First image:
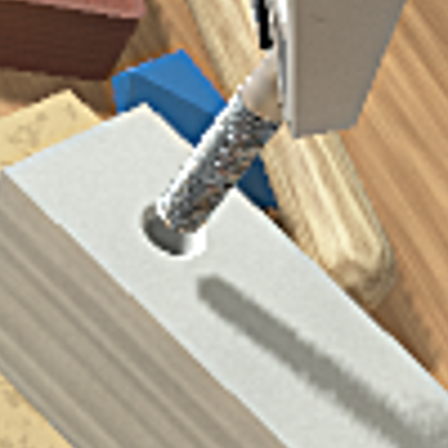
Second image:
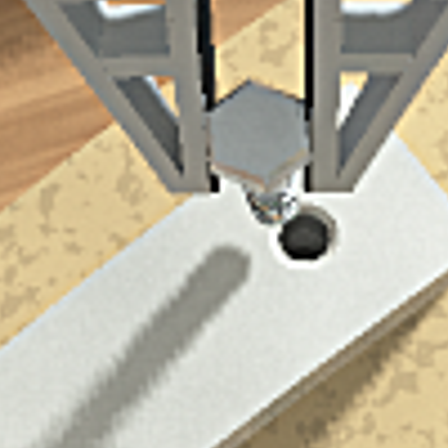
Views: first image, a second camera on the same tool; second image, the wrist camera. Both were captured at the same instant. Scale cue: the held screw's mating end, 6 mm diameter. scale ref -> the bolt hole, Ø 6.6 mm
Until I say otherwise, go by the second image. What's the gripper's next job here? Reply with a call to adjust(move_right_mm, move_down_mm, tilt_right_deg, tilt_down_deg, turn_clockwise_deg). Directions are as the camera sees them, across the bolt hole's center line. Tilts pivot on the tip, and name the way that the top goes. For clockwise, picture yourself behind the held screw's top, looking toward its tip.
adjust(3.6, 2.9, 2, -3, 0)
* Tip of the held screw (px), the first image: (179, 214)
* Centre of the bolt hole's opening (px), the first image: (173, 229)
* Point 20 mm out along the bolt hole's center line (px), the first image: (250, 112)
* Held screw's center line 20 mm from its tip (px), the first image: (270, 95)
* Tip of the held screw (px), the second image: (274, 203)
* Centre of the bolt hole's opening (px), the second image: (304, 236)
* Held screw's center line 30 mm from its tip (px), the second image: (259, 146)
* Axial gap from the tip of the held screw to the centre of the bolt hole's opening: 6.2 mm
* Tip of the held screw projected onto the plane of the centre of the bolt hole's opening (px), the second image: (275, 214)
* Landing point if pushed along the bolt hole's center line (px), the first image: (157, 249)
